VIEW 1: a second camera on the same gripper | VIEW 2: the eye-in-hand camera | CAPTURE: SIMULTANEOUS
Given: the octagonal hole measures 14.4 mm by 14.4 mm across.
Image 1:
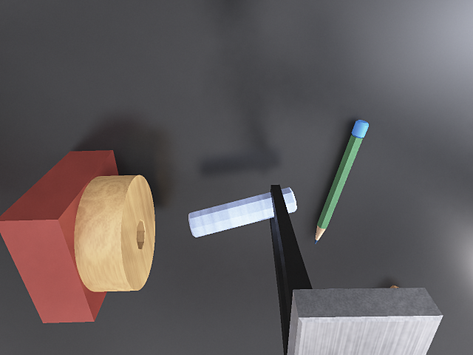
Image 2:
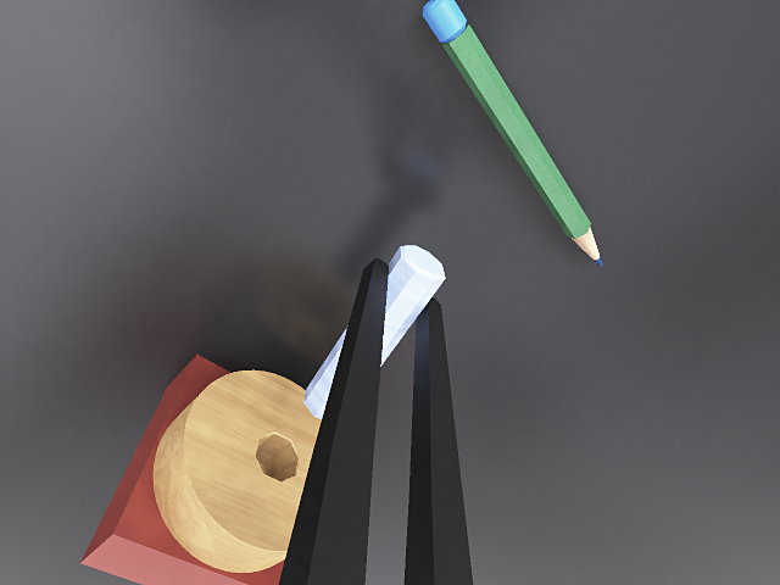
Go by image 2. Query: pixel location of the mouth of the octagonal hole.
(278, 456)
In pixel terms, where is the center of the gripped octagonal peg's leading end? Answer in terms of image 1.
(191, 225)
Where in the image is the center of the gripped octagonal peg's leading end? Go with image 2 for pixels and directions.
(323, 405)
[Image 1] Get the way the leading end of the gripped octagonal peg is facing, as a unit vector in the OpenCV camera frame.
[-0.97, 0.25, -0.03]
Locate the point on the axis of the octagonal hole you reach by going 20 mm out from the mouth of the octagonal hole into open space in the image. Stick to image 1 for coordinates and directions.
(179, 233)
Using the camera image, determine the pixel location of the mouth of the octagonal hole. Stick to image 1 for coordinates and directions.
(141, 234)
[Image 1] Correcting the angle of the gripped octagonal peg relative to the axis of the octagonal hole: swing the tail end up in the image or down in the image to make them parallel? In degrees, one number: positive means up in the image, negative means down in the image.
-13
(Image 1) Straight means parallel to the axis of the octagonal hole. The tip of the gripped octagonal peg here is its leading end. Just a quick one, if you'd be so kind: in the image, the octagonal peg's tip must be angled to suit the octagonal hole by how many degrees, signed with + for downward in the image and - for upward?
-13°
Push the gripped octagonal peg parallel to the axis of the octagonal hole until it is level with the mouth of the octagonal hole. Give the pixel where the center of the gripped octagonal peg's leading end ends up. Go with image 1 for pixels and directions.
(142, 227)
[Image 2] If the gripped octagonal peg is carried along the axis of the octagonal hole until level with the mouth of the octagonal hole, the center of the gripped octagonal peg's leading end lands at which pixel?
(275, 443)
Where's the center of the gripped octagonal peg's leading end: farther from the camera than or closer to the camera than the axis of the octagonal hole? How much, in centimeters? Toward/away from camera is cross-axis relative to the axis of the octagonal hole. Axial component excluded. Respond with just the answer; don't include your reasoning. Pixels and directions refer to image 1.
0.18 cm farther
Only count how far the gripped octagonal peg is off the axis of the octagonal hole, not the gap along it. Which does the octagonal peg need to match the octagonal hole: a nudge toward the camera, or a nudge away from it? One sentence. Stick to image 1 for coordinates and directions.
It needs a nudge toward the camera.
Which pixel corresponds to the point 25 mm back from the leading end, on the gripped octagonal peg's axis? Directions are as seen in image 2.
(364, 346)
